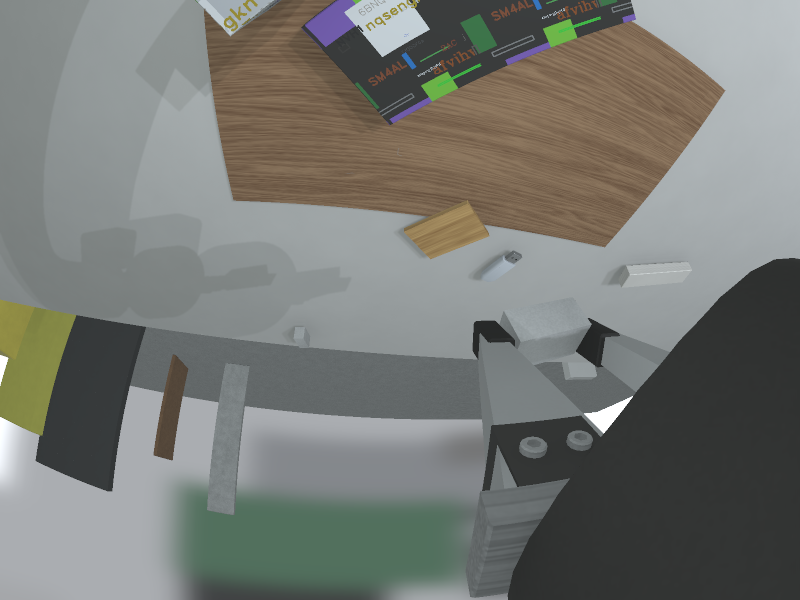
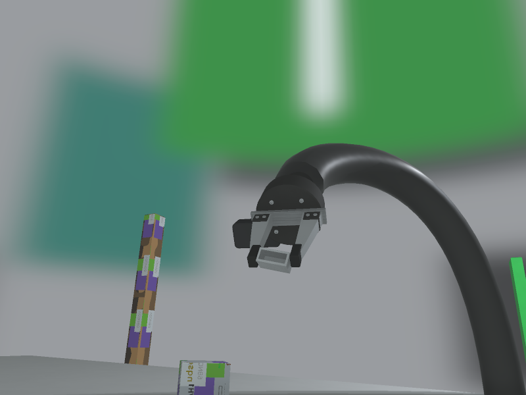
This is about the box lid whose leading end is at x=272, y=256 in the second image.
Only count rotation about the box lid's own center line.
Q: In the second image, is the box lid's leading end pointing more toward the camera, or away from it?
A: Toward
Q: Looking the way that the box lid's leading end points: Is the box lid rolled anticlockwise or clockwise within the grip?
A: Anticlockwise
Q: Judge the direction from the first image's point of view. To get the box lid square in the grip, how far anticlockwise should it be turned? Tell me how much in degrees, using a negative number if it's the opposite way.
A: -12
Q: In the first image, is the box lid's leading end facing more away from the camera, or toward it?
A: Away
